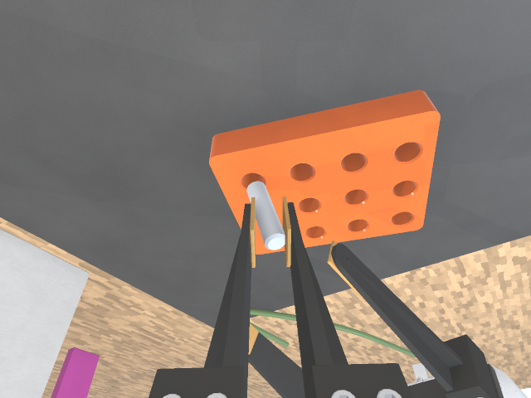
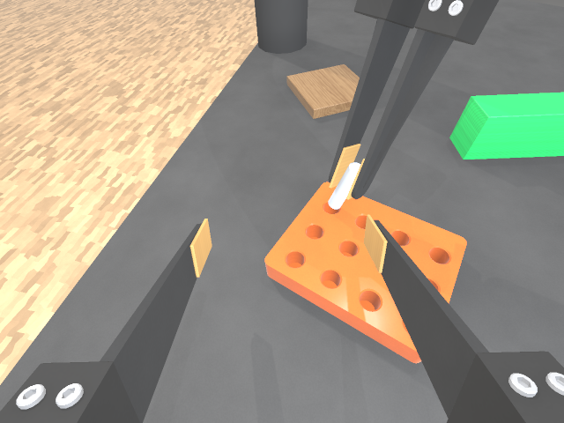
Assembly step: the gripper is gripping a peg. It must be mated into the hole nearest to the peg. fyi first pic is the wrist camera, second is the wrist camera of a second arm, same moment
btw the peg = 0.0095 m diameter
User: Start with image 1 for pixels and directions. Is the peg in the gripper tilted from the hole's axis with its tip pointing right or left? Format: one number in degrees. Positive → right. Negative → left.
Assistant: -13

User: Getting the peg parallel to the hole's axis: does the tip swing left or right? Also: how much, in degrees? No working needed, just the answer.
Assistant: 13 degrees right

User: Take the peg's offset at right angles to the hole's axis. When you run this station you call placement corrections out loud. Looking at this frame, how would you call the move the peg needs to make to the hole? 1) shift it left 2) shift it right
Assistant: 1

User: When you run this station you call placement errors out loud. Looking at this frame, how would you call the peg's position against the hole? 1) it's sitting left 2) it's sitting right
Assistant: 2

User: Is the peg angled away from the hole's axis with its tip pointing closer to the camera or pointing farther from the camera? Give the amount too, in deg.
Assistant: 8 degrees farther

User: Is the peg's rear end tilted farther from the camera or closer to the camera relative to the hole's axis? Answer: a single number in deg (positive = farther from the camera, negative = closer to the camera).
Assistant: -8
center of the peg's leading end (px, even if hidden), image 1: (255, 187)
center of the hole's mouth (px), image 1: (252, 182)
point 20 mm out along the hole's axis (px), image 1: (252, 213)
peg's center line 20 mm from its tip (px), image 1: (265, 214)
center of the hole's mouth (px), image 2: (331, 206)
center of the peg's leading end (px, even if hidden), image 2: (333, 204)
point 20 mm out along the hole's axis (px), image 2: (334, 187)
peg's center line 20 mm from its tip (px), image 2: (345, 186)
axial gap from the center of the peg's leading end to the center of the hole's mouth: 4 mm
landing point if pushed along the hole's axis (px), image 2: (333, 207)
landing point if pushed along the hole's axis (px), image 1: (255, 182)
